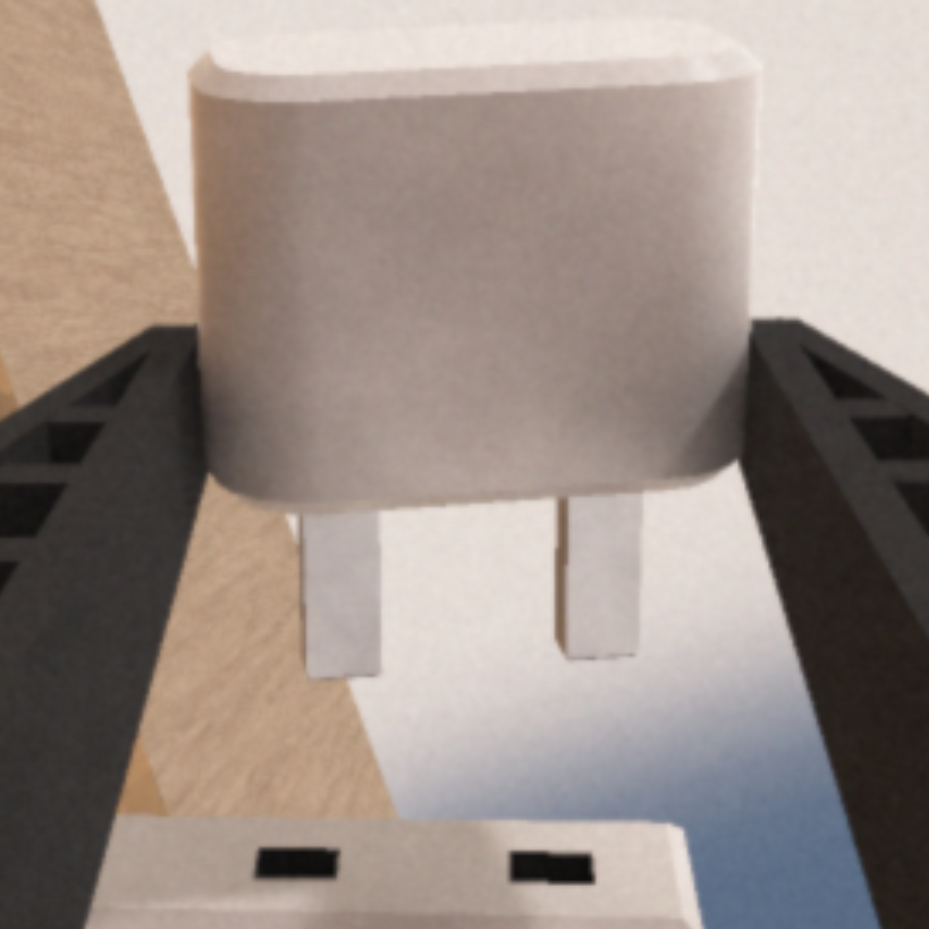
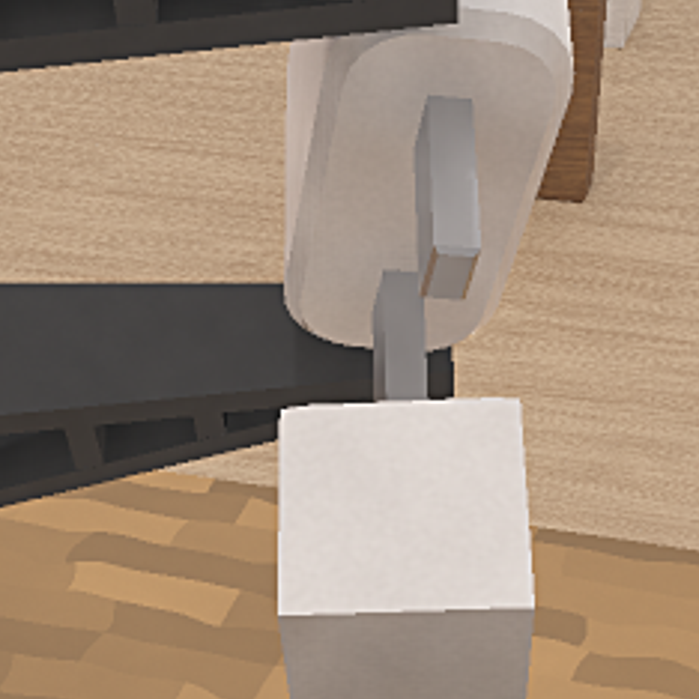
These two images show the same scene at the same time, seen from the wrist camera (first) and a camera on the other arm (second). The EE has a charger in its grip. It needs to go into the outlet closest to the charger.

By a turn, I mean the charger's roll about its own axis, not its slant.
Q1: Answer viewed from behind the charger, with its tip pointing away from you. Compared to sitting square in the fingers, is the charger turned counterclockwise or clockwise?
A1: Counterclockwise
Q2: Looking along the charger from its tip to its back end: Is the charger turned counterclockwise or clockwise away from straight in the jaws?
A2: Clockwise
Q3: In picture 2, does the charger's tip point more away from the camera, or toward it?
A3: Toward
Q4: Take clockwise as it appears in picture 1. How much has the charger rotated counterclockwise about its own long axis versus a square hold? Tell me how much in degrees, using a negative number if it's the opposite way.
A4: 12
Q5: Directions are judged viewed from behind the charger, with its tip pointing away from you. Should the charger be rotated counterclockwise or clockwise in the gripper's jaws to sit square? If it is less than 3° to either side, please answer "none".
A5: Clockwise
